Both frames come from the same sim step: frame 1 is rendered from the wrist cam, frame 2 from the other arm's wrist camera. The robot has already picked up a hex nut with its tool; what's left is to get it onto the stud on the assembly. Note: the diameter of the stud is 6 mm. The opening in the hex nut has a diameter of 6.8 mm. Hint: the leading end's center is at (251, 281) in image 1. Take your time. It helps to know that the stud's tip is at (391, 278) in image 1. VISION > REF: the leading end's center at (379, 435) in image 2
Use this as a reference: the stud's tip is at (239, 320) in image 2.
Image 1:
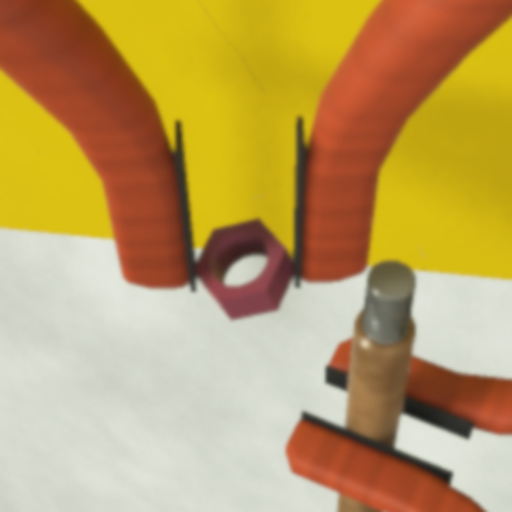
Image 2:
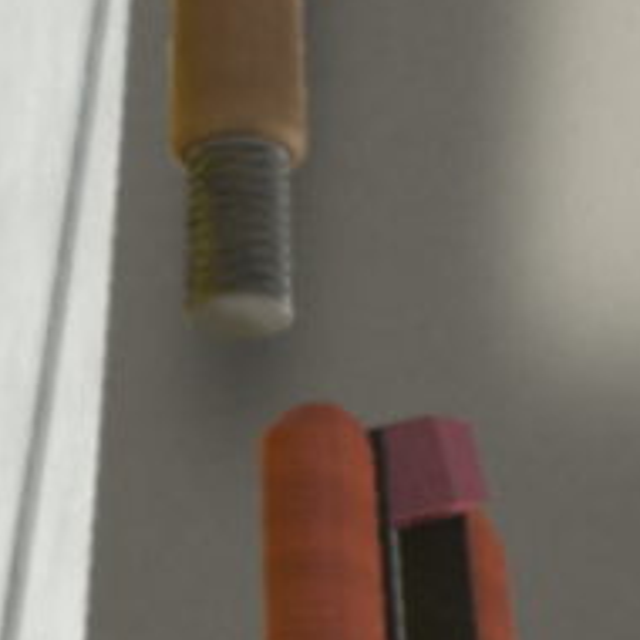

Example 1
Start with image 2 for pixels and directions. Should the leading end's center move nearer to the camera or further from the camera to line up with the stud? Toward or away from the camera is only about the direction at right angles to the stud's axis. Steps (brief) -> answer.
Image 2: leading end at (379, 435), stud at (239, 320)
Image 1: leading end at (251, 281), stud at (391, 278)
Let g be the gap along the axis, d the offset away from image 2's camera, and s the offset to the right in image 2
s ≈ 7.7 mm
In image 2 it looks 6.9 mm out along the axis: 0.92 g + 0.39 d - 0.02 s = 6.9
In image 1 it looks -15.8 mm across the axis (right is positive): -0.97 d - 0.22 s = -15.8
Solving: g = 1.5 mm, d = 14.5 mm
So: nearer
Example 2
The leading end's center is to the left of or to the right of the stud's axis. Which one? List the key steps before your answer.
Leading end at (379, 435), stud at (239, 320)
Gap along the axis ≈ 1.6 mm
Pushed straight on, it lands at (377, 410)
Its miss has a component of 134.2 px to the right
Scale that way ≈ 17.43 px/mm
Offset = 134.2 / 17.43 = 7.7 mm
So: right
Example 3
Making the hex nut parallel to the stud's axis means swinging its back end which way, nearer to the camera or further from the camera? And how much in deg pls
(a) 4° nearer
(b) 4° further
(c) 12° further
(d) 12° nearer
d
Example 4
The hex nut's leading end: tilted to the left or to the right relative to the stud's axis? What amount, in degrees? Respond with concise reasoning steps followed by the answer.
Leading end at (379, 435)
10 mm back along its center line: (421, 609)
If it were straight, that would be at (389, 608)
The difference has a component of 34.1 px to the right
At about 17.46 px/mm, that's 34.1 / 17.46 = 2.0 mm
Its back end leans asin(2.0 / 10) = 12° that way, so its leading end points to the left
So: 12° left
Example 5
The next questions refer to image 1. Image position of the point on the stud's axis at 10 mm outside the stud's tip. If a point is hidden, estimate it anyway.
(399, 223)
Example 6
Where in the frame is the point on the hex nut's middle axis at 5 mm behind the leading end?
(238, 259)
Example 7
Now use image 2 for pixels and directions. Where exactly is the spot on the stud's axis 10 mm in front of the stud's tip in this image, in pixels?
(241, 506)
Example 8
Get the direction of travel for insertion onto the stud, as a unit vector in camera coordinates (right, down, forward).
[0.00, -0.82, 0.57]
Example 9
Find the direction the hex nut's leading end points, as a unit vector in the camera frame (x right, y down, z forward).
[-0.21, -0.90, 0.39]
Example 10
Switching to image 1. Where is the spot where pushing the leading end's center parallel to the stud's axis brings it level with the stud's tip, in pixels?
(252, 289)
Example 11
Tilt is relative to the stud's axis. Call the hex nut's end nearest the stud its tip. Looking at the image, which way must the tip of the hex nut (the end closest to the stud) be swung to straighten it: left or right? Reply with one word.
left
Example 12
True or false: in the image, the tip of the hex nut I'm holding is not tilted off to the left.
True
